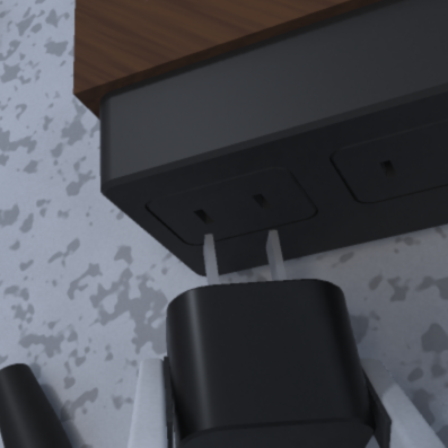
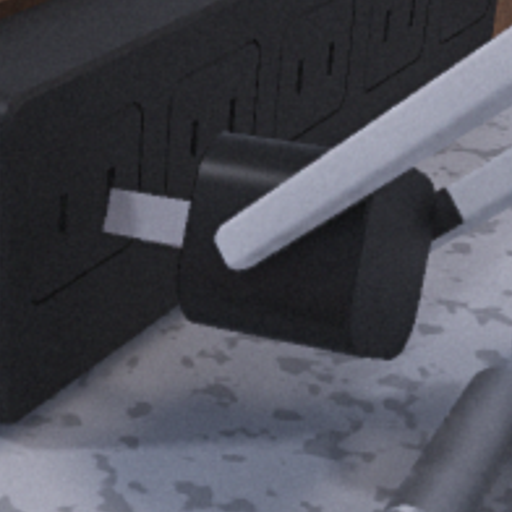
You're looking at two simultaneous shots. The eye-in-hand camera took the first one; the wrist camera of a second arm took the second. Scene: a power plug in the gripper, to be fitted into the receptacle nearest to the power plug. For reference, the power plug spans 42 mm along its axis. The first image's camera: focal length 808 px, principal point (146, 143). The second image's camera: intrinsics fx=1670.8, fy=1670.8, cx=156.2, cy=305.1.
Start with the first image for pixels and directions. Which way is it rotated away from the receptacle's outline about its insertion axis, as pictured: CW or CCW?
CW
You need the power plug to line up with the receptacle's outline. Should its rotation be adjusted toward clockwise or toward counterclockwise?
It should be adjusted toward counterclockwise.
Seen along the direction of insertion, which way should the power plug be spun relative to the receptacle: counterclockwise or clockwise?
It should be spun counterclockwise.
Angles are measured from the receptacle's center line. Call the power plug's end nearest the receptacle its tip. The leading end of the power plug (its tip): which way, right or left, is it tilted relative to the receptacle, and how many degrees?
Left, 3°
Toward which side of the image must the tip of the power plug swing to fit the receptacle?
Right
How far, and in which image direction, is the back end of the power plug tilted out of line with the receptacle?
3° to the right
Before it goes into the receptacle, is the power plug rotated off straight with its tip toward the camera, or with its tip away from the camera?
It's rotated with its tip away from the camera.
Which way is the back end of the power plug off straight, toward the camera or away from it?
Toward the camera, by 5°.
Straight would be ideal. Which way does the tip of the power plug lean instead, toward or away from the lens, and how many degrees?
Away from the lens, 5°
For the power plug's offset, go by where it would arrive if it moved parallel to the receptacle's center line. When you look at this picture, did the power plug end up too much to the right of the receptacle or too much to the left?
right
